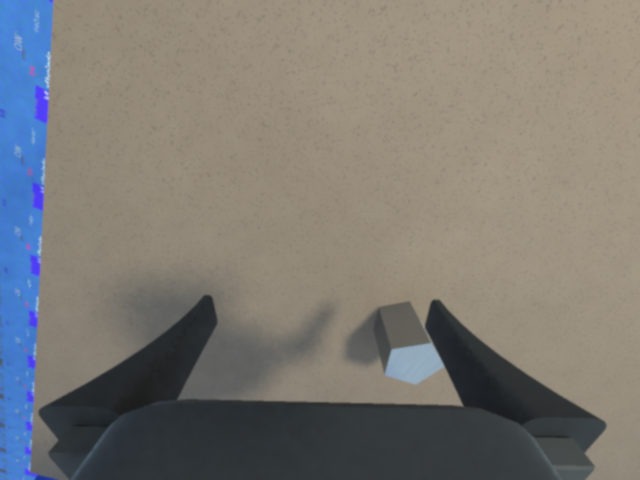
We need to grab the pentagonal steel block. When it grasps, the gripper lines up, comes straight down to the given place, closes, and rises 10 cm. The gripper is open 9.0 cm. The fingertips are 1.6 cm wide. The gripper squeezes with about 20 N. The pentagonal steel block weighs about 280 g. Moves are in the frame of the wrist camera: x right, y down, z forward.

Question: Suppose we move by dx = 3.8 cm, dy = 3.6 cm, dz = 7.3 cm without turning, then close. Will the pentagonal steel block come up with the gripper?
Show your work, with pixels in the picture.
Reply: Open fingertips: (310, 330) and (434, 332)
Their height above the table: 1.2 cm
Way in: clear.
The fingers overlap it by 2.7 cm from their tips.
Width at the pads: 3.6 cm
Once gripped, the pads press on it head-on.
Weight: about 280 g
Center of mass: (404, 339), 0.2 cm horizontally from the middle of where it's gripped
The pads can hold that.
Answer: Yes

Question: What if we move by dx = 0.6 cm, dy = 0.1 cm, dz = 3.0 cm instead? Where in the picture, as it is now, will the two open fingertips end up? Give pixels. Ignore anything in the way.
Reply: (250, 294) and (414, 298)
